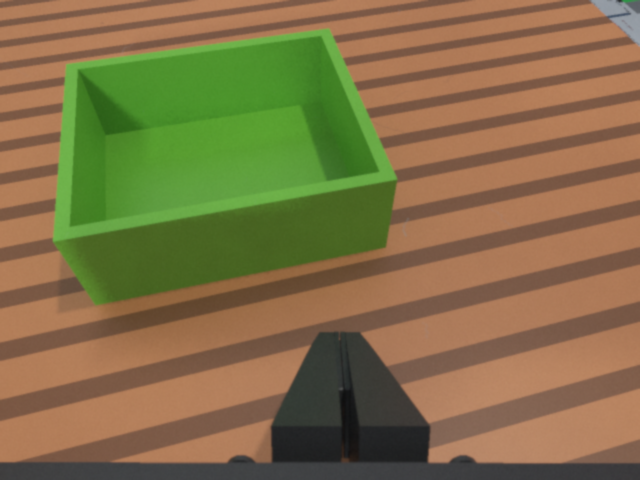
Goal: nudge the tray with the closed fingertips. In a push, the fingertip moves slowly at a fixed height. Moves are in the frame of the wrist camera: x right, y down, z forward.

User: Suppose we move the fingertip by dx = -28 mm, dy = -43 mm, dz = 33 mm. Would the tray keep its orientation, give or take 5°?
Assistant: Yes.

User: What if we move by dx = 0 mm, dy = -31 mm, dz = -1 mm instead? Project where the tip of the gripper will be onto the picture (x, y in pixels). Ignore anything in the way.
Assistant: [339, 243]
